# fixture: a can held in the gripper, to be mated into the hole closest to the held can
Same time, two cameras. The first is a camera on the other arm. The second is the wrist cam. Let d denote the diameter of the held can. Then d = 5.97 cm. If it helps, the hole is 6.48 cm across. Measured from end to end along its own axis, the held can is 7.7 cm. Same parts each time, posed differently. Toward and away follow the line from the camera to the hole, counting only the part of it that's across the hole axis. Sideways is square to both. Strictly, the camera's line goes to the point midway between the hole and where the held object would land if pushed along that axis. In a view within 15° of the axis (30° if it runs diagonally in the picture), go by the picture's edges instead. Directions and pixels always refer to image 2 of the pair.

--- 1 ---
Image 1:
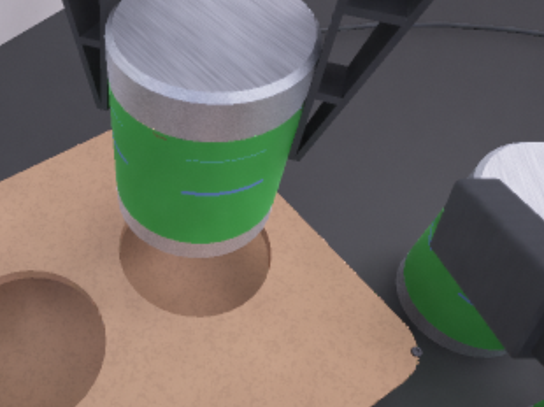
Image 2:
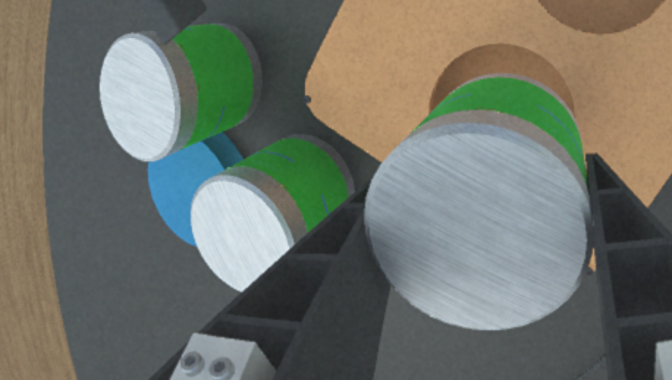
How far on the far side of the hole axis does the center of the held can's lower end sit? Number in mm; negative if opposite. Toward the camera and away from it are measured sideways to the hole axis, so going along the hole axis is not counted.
3
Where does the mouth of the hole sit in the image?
[500, 117]
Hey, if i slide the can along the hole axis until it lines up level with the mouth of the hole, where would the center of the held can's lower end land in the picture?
[511, 131]

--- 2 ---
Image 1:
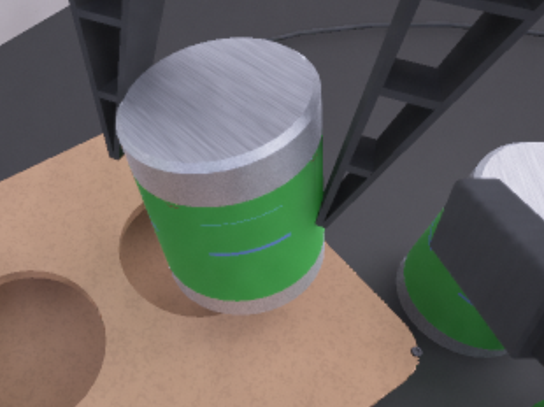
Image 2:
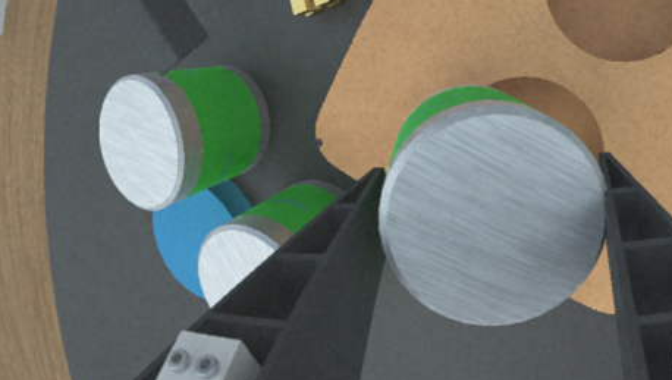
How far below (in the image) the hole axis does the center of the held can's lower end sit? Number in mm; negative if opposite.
-1
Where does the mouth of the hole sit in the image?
[525, 155]
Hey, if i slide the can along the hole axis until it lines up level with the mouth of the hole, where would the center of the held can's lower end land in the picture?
[475, 153]

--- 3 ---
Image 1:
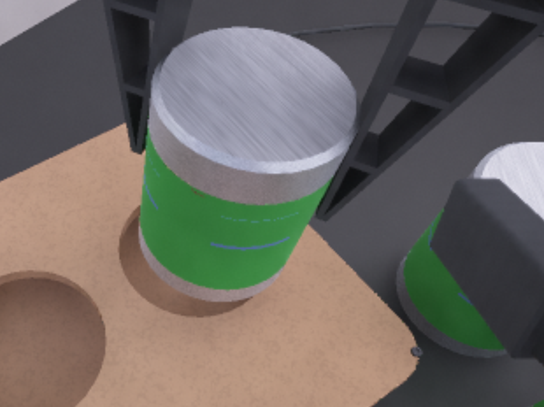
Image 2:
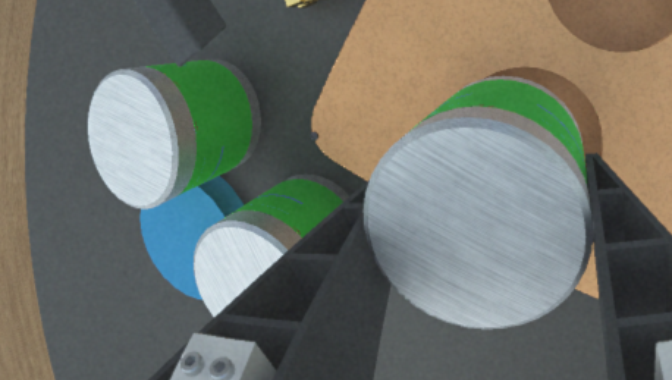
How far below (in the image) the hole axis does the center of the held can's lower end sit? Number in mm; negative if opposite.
0
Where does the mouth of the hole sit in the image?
[525, 145]
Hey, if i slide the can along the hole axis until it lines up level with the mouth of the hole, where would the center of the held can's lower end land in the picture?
[508, 144]

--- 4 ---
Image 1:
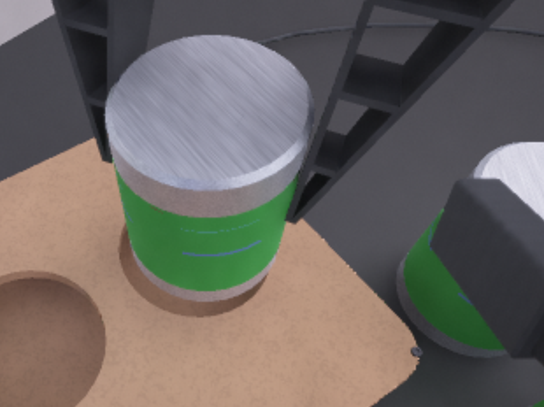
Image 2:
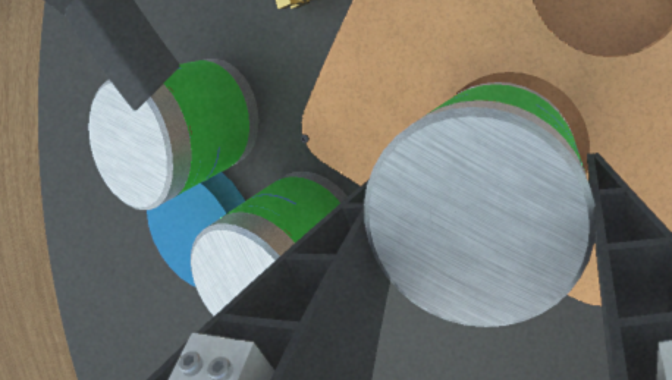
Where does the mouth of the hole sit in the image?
[511, 150]
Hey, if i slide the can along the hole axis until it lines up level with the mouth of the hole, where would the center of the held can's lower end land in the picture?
[503, 150]

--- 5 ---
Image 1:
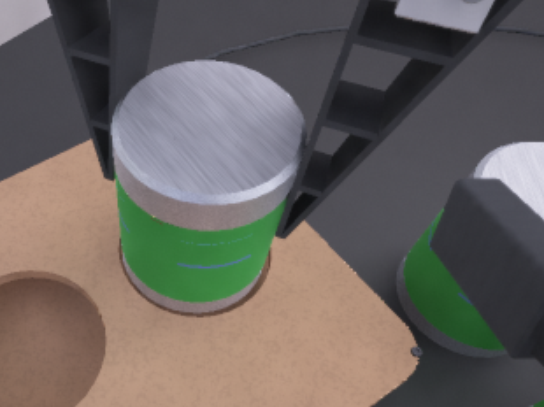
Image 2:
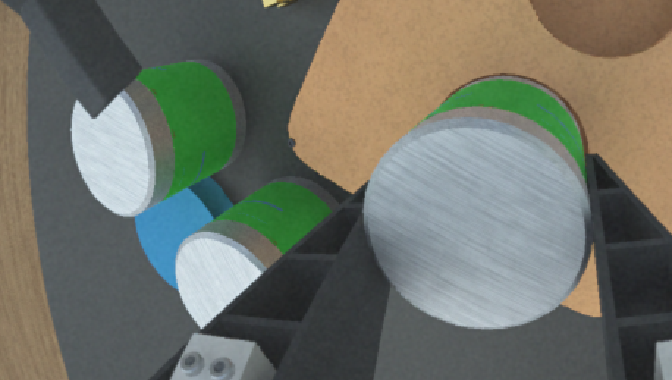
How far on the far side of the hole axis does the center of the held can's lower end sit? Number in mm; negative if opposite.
-2
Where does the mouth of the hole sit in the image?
[506, 156]
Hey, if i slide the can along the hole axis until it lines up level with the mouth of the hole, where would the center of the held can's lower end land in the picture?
[506, 151]
